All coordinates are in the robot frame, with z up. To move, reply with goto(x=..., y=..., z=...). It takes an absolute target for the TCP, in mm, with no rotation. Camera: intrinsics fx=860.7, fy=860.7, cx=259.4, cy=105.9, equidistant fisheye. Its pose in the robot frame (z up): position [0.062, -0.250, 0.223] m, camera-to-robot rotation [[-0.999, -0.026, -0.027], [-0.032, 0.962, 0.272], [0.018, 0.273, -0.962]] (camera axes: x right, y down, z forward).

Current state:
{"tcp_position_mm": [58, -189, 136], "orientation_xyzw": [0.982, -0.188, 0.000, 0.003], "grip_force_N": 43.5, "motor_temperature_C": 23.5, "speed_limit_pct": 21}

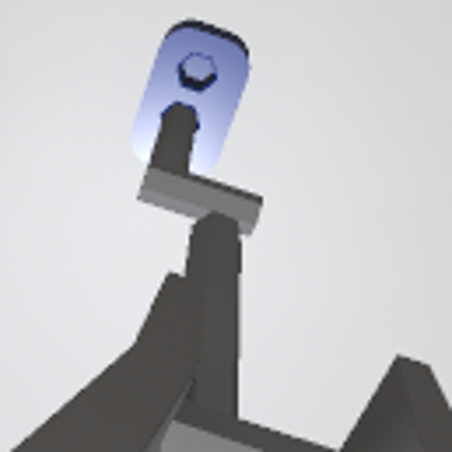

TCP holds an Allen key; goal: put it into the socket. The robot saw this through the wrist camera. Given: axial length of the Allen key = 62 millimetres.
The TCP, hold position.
goto(x=58, y=-189, z=136)
